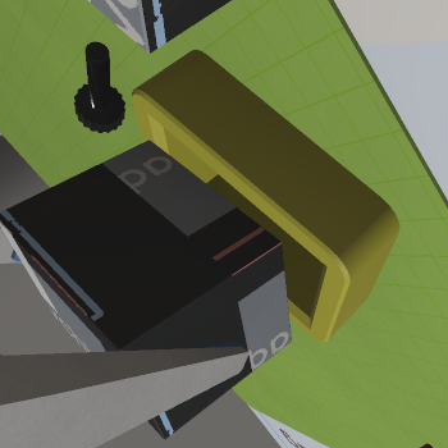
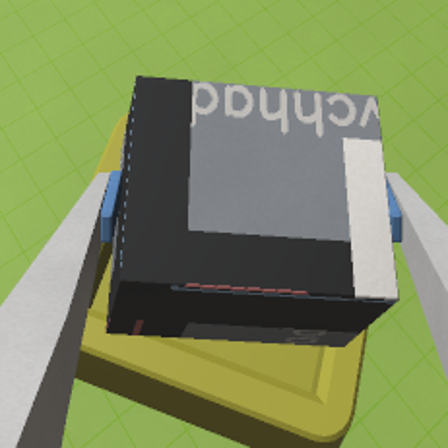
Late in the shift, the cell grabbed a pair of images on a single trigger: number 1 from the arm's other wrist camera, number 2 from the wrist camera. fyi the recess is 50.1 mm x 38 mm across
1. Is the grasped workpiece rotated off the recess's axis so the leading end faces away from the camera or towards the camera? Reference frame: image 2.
away
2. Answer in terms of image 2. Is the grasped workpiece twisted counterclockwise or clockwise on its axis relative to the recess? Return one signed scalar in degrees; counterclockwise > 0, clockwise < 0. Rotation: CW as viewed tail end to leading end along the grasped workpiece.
17
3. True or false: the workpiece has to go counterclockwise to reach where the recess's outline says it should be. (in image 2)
False.
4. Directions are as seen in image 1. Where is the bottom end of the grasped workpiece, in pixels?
(223, 242)
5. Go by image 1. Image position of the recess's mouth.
(237, 232)
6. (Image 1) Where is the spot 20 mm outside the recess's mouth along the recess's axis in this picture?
(176, 285)
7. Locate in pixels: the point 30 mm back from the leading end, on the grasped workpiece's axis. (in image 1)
(115, 310)
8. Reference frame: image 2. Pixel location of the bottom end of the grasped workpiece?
(226, 243)
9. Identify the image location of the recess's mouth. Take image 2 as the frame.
(223, 251)
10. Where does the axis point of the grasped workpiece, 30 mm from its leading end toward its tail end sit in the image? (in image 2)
(252, 195)
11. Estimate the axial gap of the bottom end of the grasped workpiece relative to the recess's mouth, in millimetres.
4.4 mm
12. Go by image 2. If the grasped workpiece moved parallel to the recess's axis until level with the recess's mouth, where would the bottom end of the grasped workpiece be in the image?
(224, 252)
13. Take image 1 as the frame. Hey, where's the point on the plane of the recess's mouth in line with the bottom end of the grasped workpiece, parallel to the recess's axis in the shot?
(235, 231)
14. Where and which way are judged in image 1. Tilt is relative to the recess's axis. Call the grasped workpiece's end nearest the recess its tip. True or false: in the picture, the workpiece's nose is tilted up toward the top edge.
False
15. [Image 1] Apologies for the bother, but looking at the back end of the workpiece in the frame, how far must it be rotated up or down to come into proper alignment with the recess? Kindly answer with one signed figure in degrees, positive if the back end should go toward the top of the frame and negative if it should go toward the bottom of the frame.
-8°
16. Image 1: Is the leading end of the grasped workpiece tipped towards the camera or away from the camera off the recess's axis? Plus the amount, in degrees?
away, 4°
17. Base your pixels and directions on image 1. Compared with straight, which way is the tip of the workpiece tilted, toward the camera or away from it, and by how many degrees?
Away from the camera, 4°
